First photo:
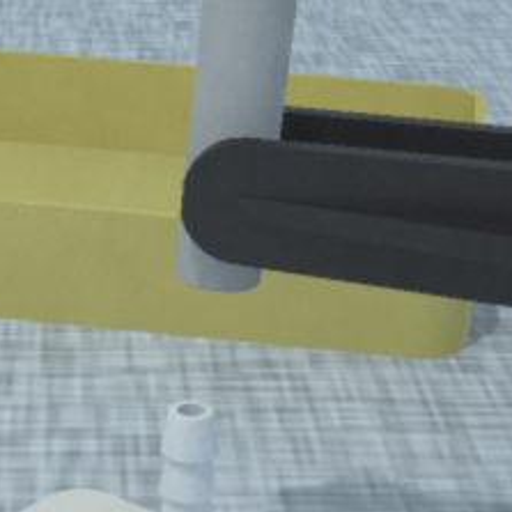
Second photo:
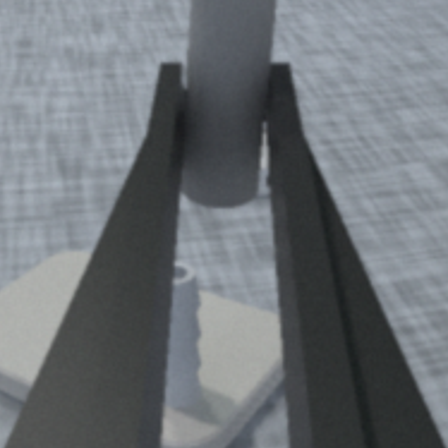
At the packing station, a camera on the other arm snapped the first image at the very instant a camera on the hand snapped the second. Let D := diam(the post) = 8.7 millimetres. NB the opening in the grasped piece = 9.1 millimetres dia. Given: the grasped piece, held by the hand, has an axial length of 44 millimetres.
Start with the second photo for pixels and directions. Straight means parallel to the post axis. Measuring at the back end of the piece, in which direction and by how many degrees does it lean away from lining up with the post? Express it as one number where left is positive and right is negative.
-4°
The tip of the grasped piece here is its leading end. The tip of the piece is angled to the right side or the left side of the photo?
It is angled to the left side.
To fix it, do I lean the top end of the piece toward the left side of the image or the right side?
Left side
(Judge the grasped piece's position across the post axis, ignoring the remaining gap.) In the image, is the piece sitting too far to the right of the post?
Yes
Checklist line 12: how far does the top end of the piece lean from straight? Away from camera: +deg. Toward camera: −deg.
-4°
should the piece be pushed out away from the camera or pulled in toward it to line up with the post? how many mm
pushed out away from the camera, 2 mm
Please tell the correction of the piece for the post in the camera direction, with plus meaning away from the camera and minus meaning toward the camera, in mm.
+2 mm
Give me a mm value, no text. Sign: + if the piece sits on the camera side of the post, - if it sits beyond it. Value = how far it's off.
2
